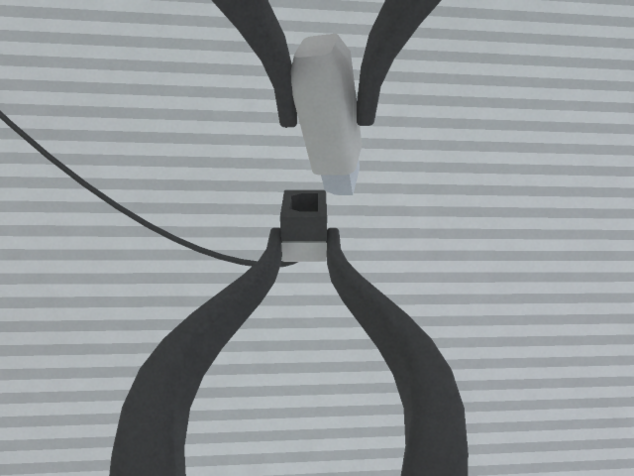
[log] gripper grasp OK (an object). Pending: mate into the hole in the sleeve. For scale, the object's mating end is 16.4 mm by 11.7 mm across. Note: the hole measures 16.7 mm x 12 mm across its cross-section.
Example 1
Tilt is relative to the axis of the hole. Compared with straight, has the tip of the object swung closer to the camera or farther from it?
farther
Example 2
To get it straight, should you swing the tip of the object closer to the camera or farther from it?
closer
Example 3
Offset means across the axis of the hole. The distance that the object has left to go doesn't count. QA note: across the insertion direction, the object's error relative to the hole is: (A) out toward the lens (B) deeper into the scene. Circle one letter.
A
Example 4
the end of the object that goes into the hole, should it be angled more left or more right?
left
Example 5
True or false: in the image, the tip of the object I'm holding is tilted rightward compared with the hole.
True
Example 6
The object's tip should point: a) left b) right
a
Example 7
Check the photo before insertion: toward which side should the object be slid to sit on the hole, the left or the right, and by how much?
The left, 15.6 mm
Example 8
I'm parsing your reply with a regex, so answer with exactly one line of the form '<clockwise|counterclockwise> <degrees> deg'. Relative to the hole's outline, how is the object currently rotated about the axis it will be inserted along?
clockwise 14.9 deg
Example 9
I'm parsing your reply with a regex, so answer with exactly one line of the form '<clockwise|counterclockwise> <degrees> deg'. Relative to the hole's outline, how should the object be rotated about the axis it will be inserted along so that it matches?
counterclockwise 14.9 deg
